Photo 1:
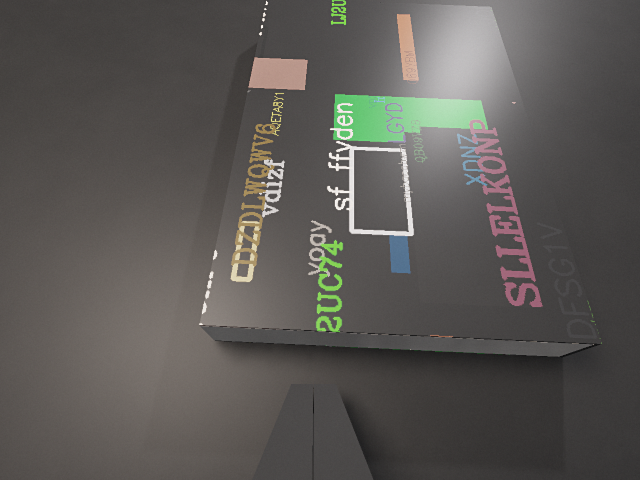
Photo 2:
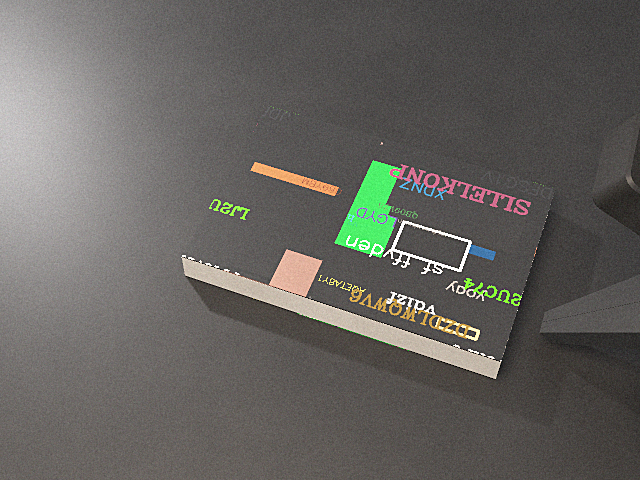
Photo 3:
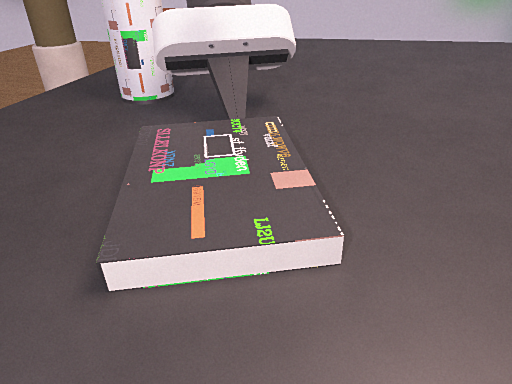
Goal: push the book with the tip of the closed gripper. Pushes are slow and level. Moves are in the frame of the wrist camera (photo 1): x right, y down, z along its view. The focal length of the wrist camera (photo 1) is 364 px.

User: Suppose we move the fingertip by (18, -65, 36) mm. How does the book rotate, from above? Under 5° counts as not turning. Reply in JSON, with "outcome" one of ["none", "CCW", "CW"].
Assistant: {"outcome": "none"}
